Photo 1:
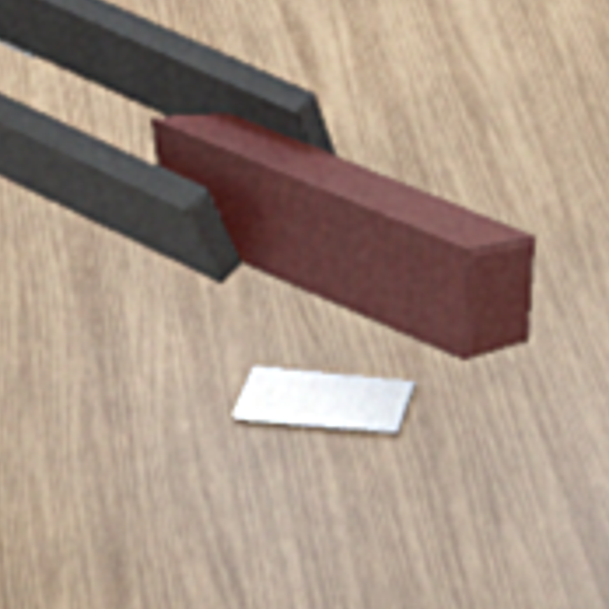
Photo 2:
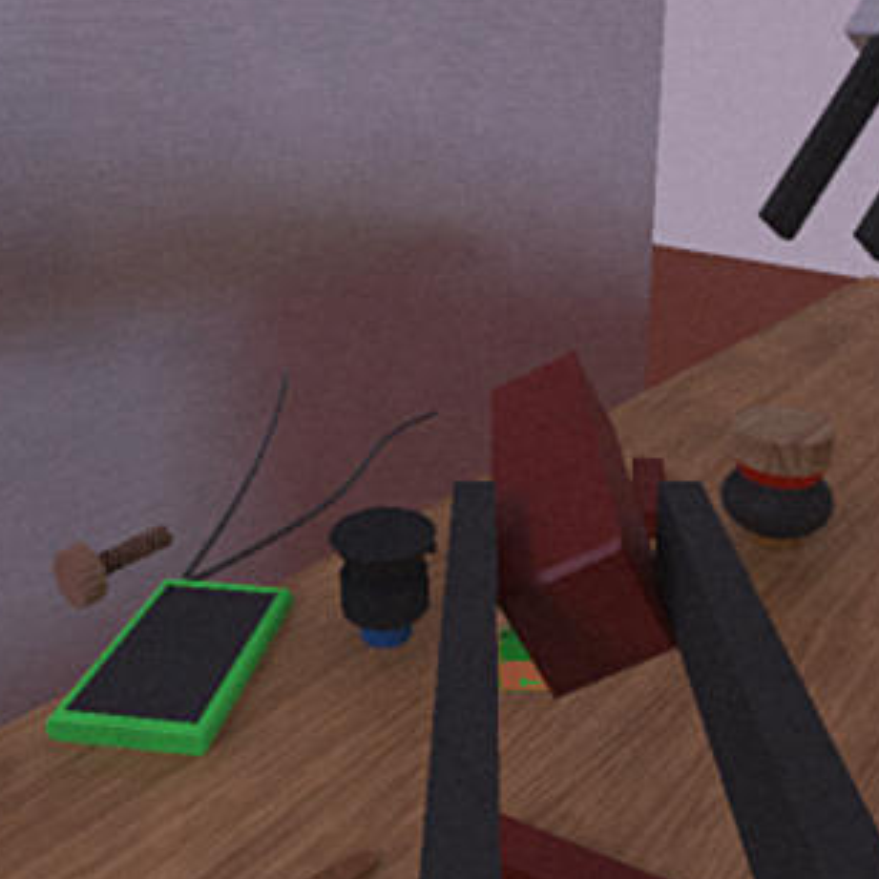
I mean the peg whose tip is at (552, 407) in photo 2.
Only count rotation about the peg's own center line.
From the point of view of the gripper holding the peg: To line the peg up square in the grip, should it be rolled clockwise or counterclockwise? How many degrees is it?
clockwise, 27.5°

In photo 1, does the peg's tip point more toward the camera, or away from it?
toward

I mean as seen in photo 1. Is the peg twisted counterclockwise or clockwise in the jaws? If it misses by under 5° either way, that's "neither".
clockwise
